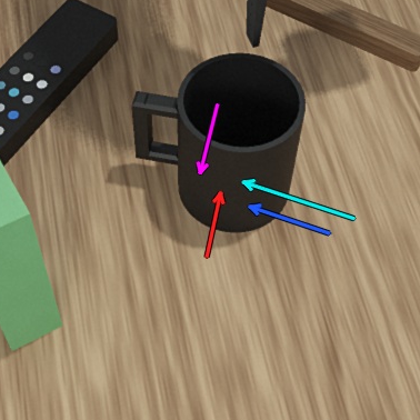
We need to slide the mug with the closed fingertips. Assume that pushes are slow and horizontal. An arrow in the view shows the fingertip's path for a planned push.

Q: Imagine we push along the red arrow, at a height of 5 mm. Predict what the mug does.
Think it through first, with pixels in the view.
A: The push goes from [206, 256] to [220, 193].
In the view, it goes mostly up.
The center of mass is at [226, 150]. Projected to the push's height, it's at [224, 179].
The push's line passes through the center of mass.
Pushing up, through the center of mass, slides it with almost no turn.
Answer: It slides along with almost no turn.
